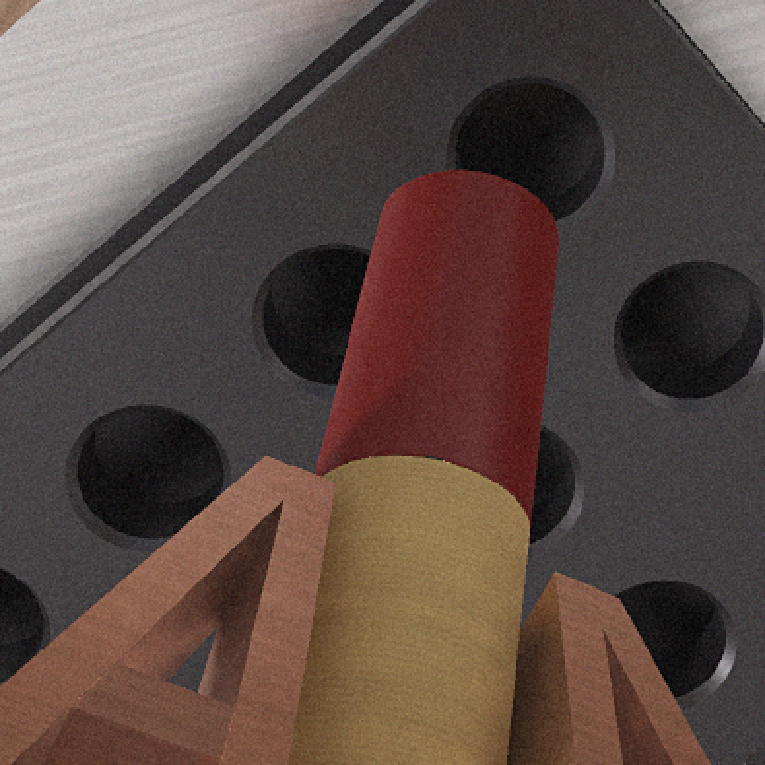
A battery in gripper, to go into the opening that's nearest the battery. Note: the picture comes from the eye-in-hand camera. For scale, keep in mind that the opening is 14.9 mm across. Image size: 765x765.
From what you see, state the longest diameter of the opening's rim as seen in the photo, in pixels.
151
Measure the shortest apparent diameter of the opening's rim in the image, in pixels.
142
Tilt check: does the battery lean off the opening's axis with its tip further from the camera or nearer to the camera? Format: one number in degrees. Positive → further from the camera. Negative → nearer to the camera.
-25
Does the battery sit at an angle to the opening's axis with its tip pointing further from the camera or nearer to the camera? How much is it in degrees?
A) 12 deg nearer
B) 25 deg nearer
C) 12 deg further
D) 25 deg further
B
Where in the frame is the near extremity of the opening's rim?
(524, 86)
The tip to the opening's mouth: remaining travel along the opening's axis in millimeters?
24 mm
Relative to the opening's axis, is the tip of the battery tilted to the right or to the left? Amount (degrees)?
10 deg right
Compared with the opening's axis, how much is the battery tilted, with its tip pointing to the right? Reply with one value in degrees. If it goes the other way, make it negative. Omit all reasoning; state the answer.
10
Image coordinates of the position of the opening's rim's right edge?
(605, 150)
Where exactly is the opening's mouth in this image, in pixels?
(530, 158)
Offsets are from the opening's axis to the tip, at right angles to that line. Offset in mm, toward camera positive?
3 mm
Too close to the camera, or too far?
Too close.
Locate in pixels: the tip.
(469, 231)
